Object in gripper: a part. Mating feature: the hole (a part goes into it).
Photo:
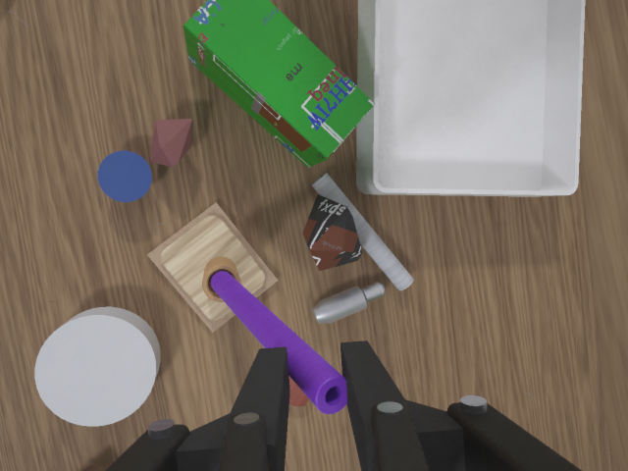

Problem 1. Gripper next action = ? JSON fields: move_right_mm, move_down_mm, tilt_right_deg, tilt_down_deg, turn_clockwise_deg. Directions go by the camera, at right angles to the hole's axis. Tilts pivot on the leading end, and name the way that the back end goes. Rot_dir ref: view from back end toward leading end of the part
{"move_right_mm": 0.0, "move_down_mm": 1.2, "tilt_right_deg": -14, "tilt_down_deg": -7, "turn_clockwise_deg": 0}
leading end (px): (221, 281)
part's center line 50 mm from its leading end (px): (255, 316)
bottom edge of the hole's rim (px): (221, 296)
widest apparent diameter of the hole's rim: 27 px
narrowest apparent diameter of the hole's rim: 26 px
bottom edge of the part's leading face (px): (221, 292)
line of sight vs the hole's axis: 9°
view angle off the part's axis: 21°
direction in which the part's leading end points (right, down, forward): [-0.43, -0.17, 0.89]
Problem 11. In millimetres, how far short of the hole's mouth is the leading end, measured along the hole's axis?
Unclear when looking along the axis: roughly 0 to 12 mm. A side view would settle it.
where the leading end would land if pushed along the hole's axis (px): (221, 280)
